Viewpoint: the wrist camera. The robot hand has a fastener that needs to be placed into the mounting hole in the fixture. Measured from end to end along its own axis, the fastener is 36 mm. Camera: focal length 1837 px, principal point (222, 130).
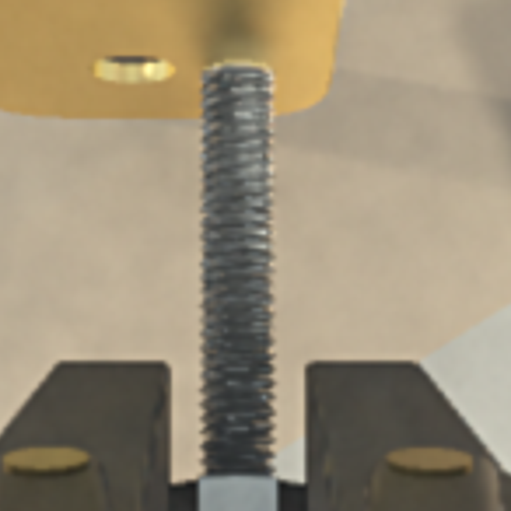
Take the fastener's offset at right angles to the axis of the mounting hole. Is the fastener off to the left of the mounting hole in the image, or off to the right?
It's off to the right.

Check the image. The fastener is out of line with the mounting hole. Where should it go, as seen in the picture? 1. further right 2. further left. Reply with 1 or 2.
2

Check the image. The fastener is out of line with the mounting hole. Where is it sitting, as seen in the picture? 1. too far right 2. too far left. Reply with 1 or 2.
1
